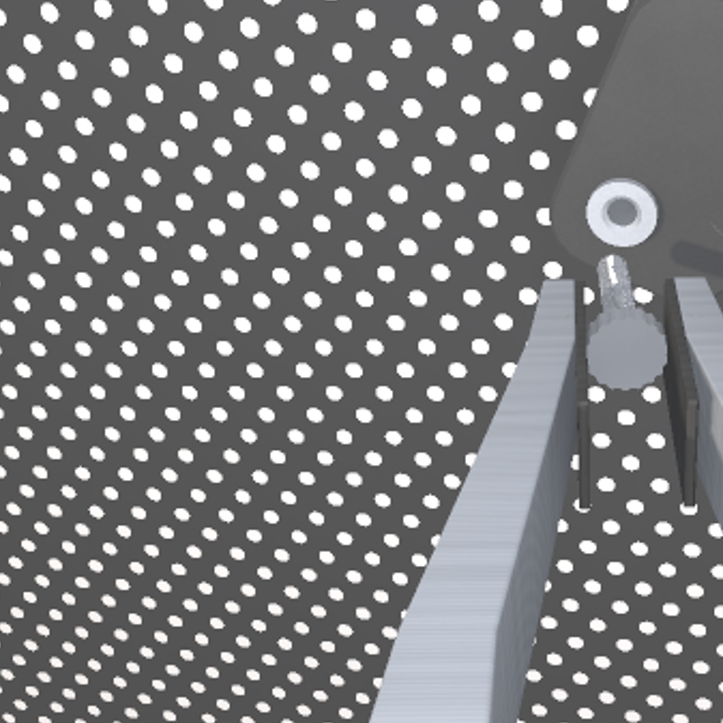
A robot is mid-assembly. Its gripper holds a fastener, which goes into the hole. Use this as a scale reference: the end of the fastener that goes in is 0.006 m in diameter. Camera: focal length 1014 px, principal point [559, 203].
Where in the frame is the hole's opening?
[621, 214]
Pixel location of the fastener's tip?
[612, 267]
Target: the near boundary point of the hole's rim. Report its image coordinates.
[625, 201]
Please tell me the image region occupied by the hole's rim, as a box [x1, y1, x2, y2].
[606, 201, 636, 228]
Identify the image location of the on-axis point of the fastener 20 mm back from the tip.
[620, 317]
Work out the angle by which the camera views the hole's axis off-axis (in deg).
25
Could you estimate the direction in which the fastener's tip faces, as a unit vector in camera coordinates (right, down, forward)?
[-0.03, -0.40, 0.92]
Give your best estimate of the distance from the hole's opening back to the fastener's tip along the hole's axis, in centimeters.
1.6
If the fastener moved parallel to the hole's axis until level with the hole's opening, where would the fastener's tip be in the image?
[621, 233]
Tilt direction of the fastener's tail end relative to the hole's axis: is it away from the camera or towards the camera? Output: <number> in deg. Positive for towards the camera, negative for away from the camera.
3
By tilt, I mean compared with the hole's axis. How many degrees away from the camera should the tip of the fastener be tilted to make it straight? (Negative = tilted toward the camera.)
-3°
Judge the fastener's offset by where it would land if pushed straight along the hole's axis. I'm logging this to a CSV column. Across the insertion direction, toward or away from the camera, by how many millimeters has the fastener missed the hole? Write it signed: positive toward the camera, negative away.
-4
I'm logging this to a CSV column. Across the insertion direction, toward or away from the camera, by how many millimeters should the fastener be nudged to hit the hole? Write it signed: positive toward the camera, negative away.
4
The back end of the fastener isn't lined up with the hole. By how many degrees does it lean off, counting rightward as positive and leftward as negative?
+11°
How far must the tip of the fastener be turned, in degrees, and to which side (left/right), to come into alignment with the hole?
11 degrees, right
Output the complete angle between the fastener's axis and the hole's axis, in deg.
11
